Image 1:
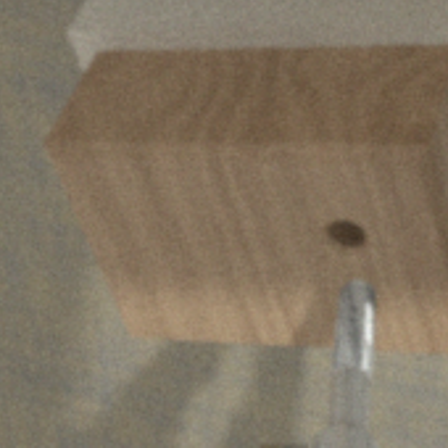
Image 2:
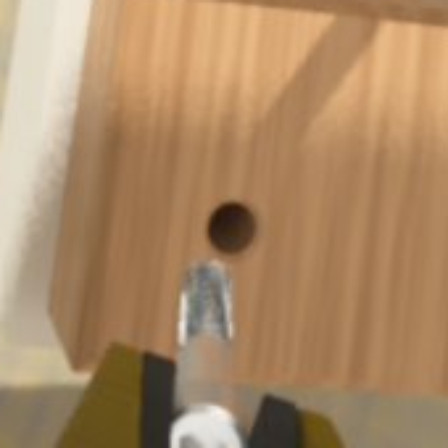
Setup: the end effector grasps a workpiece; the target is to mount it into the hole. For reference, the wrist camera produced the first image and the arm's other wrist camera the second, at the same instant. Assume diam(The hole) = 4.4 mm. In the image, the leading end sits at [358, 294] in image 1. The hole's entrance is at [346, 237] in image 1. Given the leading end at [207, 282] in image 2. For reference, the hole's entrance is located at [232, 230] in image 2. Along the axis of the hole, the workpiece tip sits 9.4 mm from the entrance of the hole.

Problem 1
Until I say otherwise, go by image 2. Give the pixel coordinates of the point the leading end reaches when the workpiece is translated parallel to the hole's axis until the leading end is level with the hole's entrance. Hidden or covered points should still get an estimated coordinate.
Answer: [182, 250]

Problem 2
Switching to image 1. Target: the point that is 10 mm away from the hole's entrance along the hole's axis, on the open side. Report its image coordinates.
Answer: [323, 310]

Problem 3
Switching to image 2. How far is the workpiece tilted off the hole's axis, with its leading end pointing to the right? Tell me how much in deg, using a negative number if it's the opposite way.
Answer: 14

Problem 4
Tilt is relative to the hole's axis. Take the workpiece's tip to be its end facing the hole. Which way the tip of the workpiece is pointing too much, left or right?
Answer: It points too much to the right.

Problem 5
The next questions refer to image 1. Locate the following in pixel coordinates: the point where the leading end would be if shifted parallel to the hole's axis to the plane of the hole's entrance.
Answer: [378, 225]

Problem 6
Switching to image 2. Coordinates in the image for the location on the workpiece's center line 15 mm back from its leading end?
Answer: [204, 377]

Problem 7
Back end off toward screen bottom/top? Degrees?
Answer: Toward screen bottom, 8°

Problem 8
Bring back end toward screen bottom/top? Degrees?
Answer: Toward screen top, 8°

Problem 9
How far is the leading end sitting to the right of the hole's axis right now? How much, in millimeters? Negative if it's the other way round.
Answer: -4.5

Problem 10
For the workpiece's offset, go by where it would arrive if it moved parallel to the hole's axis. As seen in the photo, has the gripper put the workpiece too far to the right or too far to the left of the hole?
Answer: It has put it too far to the left.

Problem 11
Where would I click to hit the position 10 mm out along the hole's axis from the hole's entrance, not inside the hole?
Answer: [262, 263]

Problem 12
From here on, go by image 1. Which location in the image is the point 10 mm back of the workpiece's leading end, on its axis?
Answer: [352, 362]

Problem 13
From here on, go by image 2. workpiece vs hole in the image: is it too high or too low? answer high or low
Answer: low
